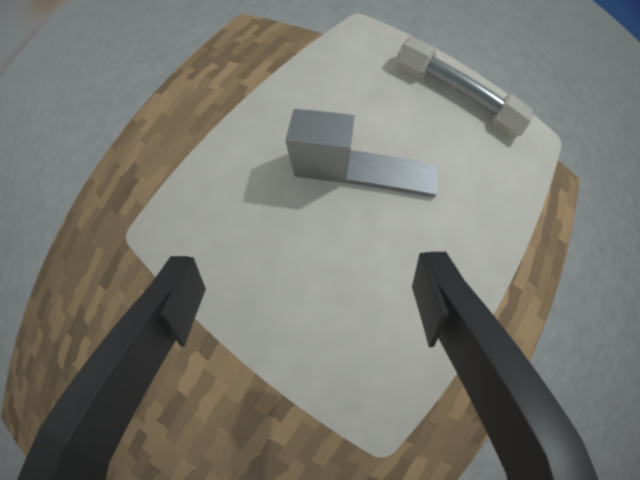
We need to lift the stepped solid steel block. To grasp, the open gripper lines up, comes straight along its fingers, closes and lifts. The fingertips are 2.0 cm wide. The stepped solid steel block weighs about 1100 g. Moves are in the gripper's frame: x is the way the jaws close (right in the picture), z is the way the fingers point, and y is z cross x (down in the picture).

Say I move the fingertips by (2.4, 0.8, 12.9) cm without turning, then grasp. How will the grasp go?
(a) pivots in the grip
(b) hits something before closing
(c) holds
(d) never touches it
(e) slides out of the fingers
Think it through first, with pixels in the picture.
Open fingertips: (285, 170) and (400, 169)
Their height above the table: 4.9 cm
Way in: clear.
Between the pads: nothing. They close 0.5 cm short of it.
Answer: d

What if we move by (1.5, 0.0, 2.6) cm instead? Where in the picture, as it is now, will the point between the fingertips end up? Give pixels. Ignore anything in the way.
(337, 236)

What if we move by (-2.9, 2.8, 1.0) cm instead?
(253, 299)

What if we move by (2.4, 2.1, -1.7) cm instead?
(361, 335)

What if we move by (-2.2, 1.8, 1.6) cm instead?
(264, 278)
